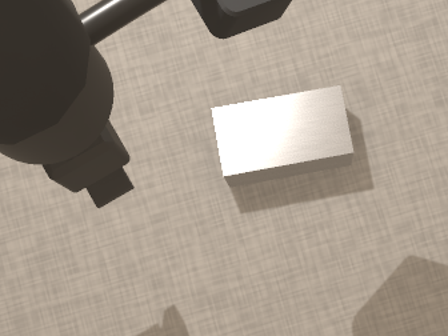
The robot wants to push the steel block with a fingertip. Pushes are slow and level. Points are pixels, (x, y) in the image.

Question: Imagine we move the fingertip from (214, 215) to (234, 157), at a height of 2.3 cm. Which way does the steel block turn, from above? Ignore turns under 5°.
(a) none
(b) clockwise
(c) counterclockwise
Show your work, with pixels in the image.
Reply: In the image, it goes mostly up.
The center of mass is at (283, 137).
The push's line passes left of the center of mass.
Pushing up, left of the center of mass, turns it clockwise.
Answer: b
